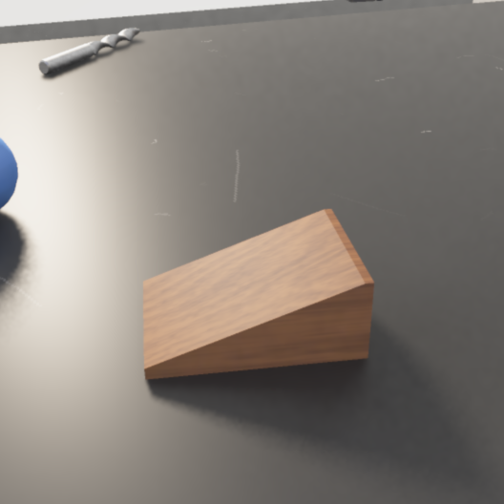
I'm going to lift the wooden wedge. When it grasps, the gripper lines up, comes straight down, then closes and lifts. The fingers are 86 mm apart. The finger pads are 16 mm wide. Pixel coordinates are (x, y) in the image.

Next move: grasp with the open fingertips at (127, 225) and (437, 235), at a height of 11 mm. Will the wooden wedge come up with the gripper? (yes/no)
no
